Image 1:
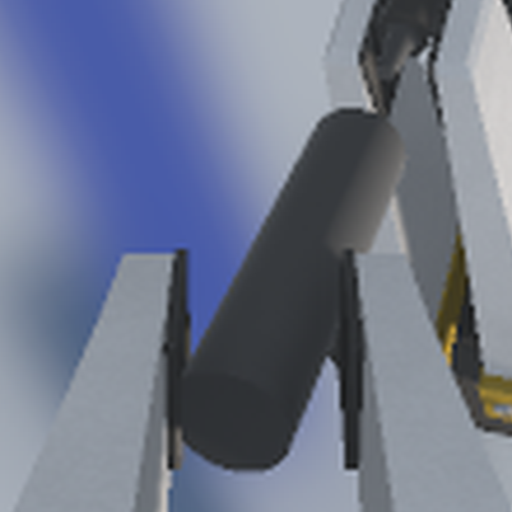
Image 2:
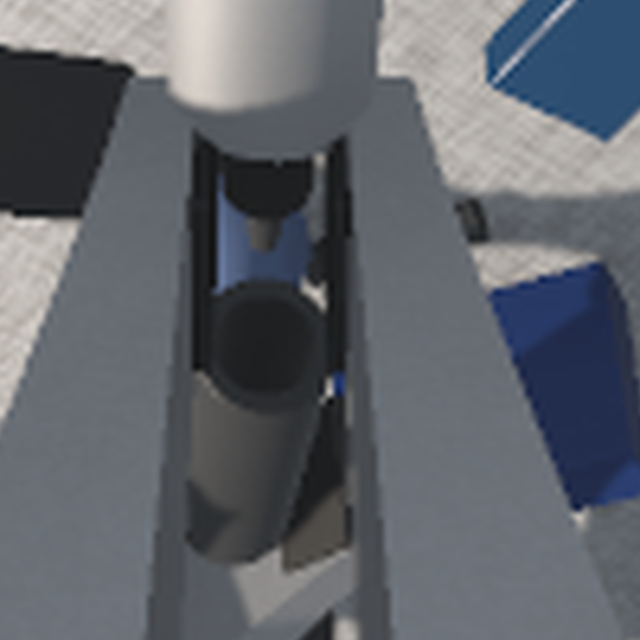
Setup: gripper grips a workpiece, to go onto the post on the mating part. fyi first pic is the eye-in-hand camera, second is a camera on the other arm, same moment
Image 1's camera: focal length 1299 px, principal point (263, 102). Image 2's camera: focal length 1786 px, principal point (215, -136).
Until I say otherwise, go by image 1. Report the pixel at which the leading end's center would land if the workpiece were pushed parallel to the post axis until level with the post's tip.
(384, 90)
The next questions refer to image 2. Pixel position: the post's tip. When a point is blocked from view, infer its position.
(264, 239)
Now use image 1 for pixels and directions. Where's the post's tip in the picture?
(385, 73)
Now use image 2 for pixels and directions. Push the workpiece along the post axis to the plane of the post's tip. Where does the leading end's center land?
(269, 269)
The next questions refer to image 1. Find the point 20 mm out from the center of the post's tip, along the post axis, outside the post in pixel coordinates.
(344, 166)
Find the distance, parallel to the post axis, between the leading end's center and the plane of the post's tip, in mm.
13 mm
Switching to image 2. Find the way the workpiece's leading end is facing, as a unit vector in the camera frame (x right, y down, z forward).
[0.05, -0.58, -0.81]
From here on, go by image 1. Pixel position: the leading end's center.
(358, 149)
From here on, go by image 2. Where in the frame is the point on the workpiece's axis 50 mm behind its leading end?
(234, 499)
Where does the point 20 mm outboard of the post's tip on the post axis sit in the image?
(258, 352)
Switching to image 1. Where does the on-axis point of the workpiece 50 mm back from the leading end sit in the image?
(239, 402)
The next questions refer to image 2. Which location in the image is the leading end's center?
(265, 344)
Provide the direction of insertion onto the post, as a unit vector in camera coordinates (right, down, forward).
[0.01, -0.70, -0.72]
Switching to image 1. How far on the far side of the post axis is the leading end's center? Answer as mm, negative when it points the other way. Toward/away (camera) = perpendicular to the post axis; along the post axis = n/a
3
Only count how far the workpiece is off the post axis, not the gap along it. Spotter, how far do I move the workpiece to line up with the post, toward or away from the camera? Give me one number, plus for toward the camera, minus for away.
+3 mm
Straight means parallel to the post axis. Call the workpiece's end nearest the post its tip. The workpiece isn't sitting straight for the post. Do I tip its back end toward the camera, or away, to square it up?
Away
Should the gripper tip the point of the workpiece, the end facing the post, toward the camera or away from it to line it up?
Toward the camera
